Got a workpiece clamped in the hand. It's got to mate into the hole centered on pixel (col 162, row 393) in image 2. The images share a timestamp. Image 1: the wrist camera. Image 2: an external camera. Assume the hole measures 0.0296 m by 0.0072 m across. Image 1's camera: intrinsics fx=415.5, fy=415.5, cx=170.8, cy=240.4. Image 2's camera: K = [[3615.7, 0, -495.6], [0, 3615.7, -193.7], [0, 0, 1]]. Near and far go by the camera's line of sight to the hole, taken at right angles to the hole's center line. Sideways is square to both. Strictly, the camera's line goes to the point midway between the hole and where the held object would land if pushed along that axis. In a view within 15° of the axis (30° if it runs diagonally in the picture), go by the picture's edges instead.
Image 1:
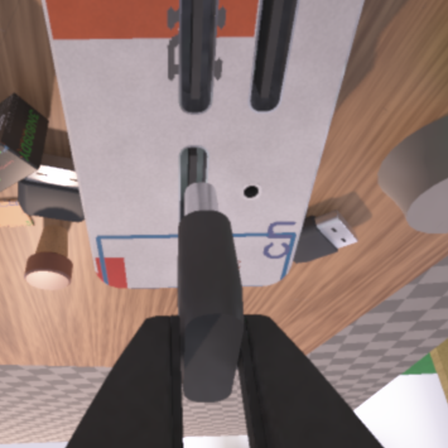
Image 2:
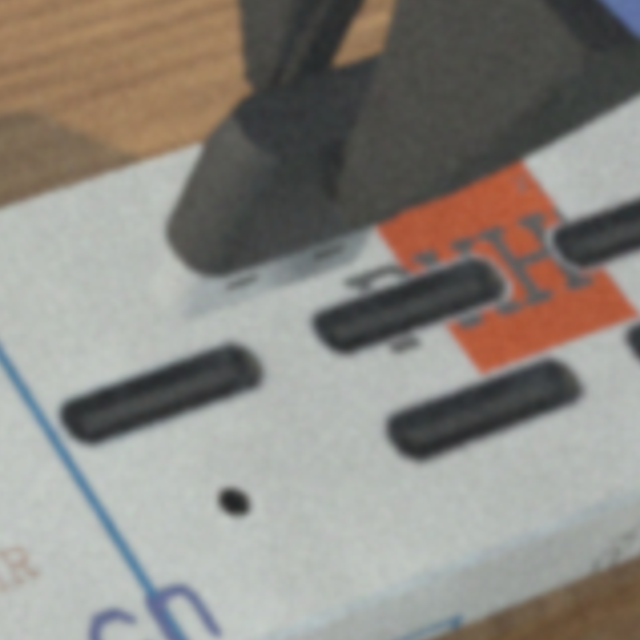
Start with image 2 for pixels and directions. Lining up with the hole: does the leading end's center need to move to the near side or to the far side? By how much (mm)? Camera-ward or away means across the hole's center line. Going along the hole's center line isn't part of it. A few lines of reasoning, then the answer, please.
Image 2: leading end at [257, 270], hole at [162, 393]
Image 1: leading end at [198, 233], hole at [192, 192]
Let g be the gap along the axis, d the offset away from image 2's camera, and s the offset to the right in image 2
s ≈ 3.5 mm
In image 2 it looks 18.6 mm out along the axis: 0.61 g + 0.79 d = 18.6
In image 1 it looks 9.5 mm out along the axis: 0.6 g - 0.69 d - 0.4 s = 9.5
Solving: g = 24.0 mm, d = 5.0 mm
Answer: Near side, 5.0 mm
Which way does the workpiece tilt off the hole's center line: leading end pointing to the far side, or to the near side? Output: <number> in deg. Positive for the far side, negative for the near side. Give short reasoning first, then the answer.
Leading end at [257, 270]
30 mm back along its center line: [334, 121]
If it were straight, that would be at [334, 121]
The difference has a component of 0.0 px to the near side
At about 6.36 px/mm, that's 0.0 / 6.36 = 0.0 mm
Its tail end leans asin(0.0 / 30) = 0° that way
Answer: 0
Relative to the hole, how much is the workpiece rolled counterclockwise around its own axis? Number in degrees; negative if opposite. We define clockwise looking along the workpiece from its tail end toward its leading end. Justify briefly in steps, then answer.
Across its leading end, its midline runs from [242, 249] to [272, 292]
Matched to the hole, that would run from [242, 249] to [272, 292]
So it's rolled about 0°
Answer: 0
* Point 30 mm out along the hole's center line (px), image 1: [199, 270]
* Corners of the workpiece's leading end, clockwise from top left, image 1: [185, 182], [216, 181], [209, 274], [183, 275]
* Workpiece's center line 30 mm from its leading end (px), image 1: [208, 344]
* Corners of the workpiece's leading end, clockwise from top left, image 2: [144, 282], [338, 216], [369, 258], [173, 326]
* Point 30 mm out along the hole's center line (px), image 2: [231, 255]
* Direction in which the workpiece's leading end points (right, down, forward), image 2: [-0.14, 0.67, 0.73]
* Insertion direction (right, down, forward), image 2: [-0.14, 0.67, 0.73]
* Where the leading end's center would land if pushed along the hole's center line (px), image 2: [201, 379]
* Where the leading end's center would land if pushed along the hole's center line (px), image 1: [193, 174]
